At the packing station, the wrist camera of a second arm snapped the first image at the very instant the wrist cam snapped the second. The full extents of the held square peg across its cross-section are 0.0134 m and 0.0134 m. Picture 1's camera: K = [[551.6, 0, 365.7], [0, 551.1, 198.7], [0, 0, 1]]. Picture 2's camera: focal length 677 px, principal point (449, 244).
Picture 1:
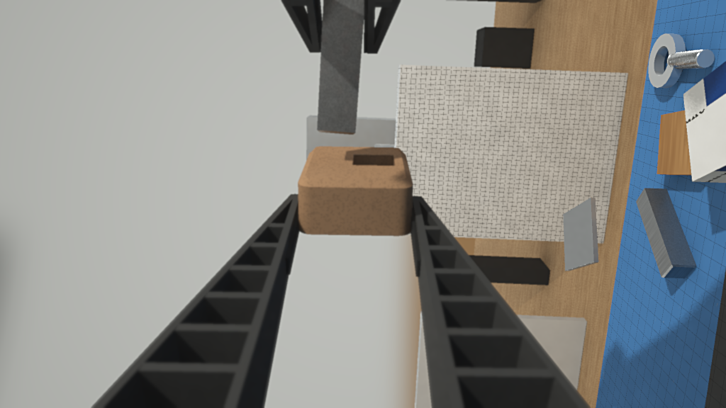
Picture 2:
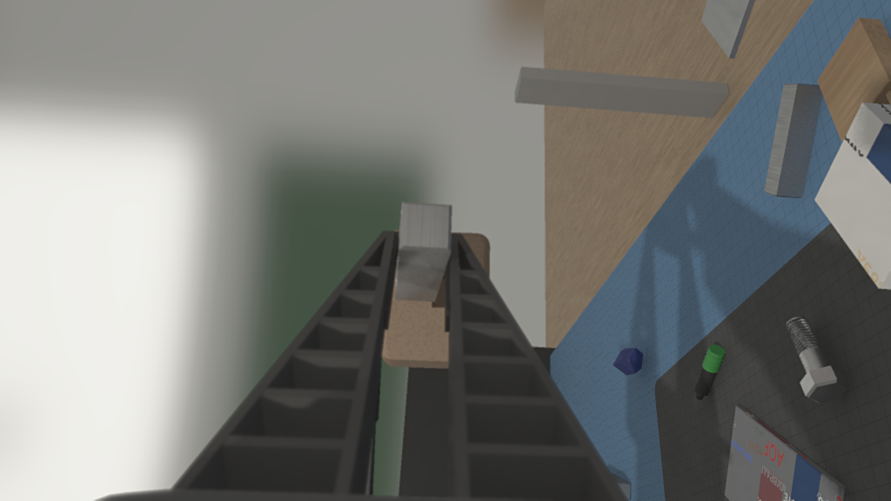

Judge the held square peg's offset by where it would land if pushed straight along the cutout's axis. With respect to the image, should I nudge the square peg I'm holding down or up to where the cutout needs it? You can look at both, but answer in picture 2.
up
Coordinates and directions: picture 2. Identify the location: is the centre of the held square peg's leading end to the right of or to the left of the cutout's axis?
left
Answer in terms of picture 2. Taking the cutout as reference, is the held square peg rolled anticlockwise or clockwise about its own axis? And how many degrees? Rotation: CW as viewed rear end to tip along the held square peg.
0°
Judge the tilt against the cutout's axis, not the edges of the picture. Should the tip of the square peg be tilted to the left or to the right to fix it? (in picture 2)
The tip should be tilted to the right.
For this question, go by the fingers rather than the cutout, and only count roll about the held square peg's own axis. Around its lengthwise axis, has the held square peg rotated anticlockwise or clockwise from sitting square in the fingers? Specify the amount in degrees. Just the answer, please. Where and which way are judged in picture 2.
0°
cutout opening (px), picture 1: (373, 159)
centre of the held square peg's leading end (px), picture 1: (337, 129)
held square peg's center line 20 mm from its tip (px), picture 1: (340, 73)
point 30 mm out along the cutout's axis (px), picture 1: (375, 77)
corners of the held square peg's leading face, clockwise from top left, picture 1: (322, 125), (353, 127), (352, 134), (319, 132)
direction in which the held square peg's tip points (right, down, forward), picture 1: [-0.08, 0.94, 0.33]
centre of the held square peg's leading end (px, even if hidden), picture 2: (415, 282)
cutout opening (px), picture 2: (454, 287)
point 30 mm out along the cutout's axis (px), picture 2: (458, 262)
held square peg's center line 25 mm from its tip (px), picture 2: (419, 260)
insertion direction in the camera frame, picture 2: [-0.04, 0.32, 0.95]
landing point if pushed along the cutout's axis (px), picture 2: (416, 291)
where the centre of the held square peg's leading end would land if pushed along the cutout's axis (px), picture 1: (337, 160)
